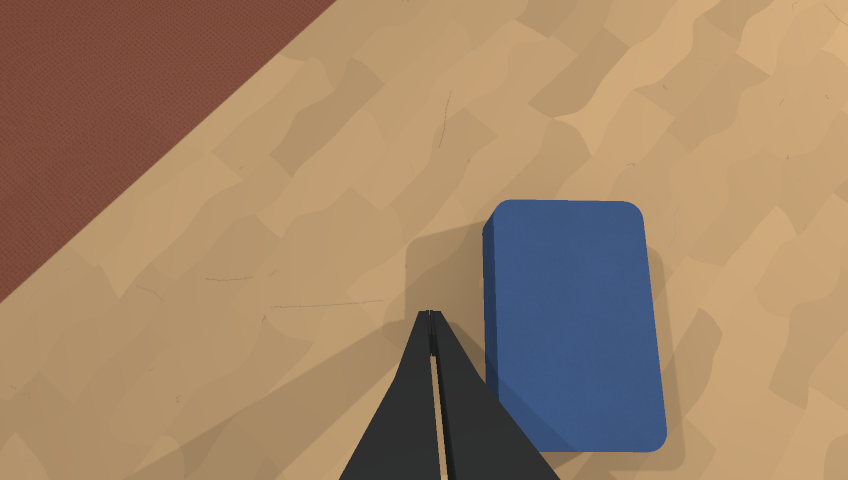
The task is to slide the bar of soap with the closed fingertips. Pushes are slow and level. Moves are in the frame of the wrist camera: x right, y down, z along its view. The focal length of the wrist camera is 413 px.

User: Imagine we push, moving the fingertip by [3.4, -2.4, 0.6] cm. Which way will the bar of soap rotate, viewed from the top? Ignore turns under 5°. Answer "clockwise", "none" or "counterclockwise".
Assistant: clockwise
